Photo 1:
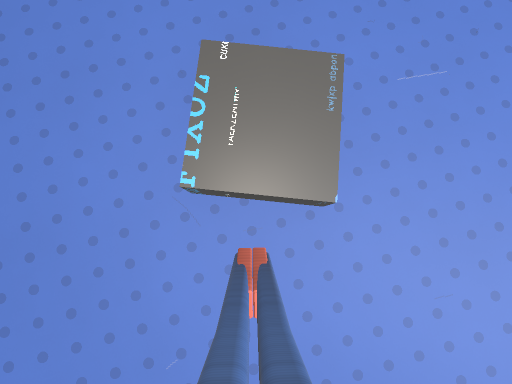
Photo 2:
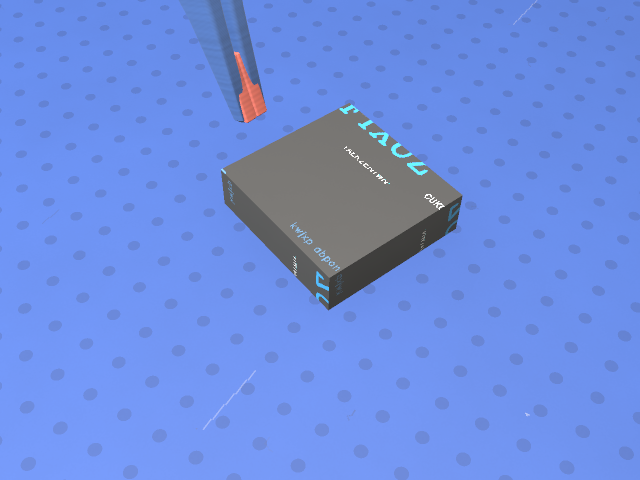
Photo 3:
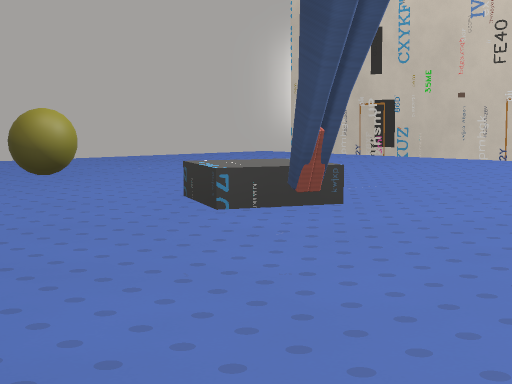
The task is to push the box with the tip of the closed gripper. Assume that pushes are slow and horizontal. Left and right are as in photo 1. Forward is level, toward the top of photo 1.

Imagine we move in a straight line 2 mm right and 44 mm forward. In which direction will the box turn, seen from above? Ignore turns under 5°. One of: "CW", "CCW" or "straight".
straight
